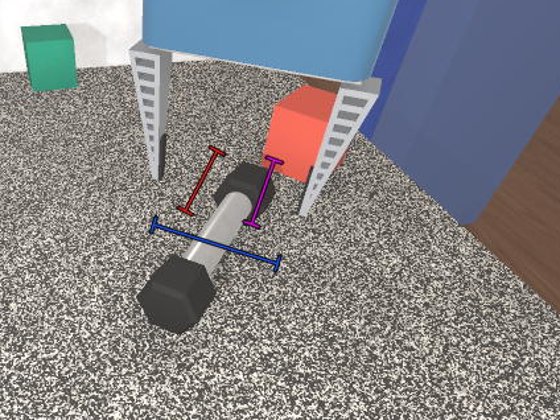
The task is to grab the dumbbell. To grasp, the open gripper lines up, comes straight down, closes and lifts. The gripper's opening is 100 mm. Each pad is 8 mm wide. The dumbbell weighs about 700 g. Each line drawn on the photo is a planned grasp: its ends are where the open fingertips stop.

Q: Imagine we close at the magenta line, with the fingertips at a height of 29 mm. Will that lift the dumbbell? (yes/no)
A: no
